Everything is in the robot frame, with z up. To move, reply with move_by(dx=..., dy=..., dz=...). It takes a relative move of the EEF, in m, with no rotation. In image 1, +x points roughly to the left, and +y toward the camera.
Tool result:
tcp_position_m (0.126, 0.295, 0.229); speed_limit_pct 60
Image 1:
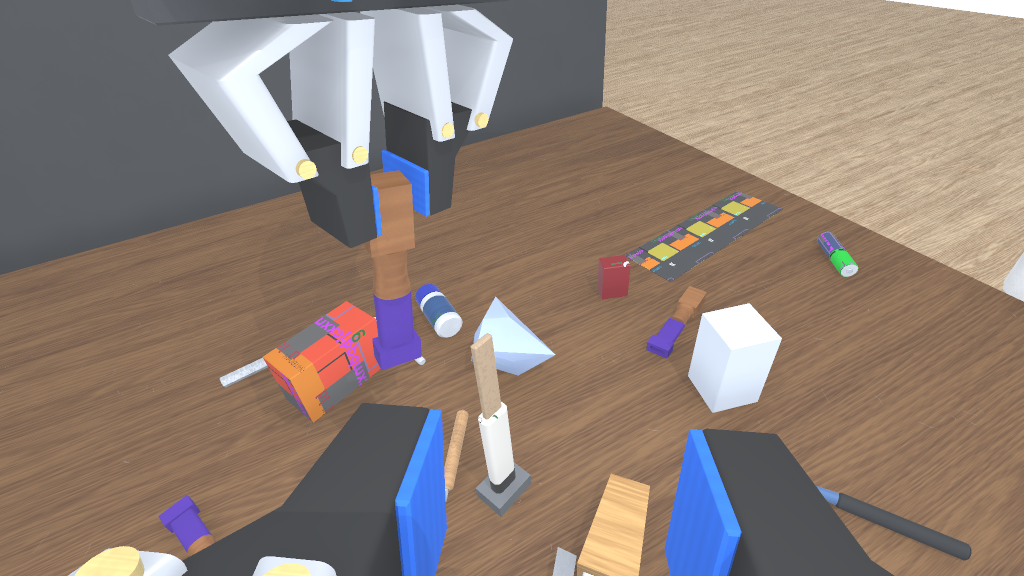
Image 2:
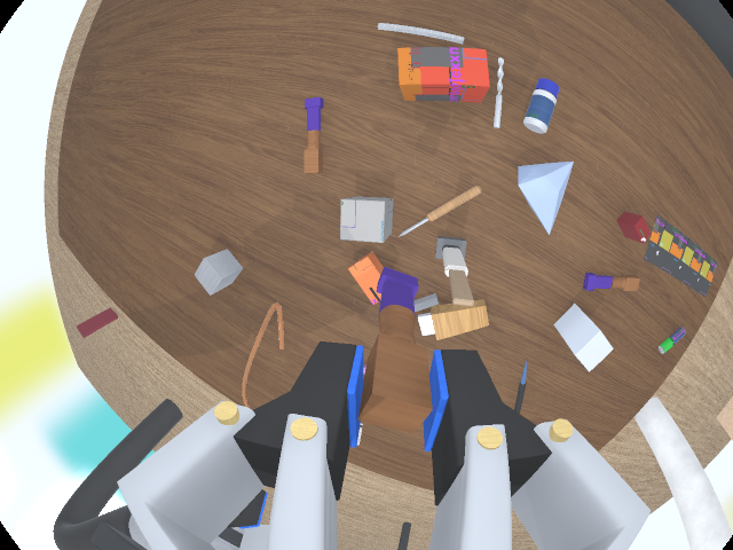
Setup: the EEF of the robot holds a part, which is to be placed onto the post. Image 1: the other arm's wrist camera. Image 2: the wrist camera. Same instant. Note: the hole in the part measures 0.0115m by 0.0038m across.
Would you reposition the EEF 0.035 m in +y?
move_by(dx=0.000, dy=0.035, dz=0.000)
